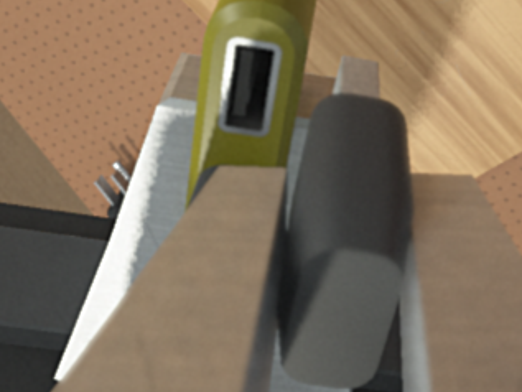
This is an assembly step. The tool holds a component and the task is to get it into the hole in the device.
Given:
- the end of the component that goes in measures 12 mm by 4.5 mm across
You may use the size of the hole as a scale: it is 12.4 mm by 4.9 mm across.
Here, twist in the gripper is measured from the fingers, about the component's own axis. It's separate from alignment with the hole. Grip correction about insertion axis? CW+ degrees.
-10°
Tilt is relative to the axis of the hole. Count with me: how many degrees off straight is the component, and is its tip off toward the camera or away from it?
3 degrees, away from the camera.
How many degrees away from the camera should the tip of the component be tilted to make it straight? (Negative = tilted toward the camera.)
-3°
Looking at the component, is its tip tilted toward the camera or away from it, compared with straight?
away
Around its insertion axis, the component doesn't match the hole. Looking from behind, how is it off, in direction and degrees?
Clockwise by 2°
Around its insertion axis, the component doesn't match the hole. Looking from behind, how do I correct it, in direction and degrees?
Counter-clockwise by 2°
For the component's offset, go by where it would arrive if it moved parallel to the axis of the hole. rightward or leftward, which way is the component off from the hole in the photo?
rightward
